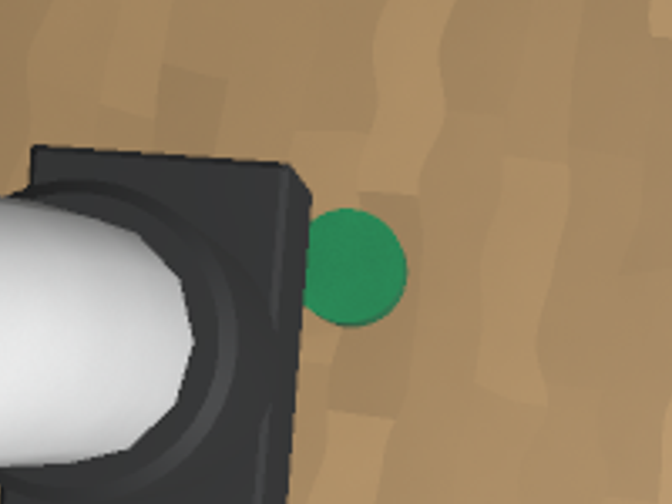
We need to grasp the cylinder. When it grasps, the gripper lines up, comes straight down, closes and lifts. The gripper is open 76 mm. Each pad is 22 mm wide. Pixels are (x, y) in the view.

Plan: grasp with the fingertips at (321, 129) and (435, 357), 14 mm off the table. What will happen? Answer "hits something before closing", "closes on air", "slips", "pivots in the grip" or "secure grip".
secure grip
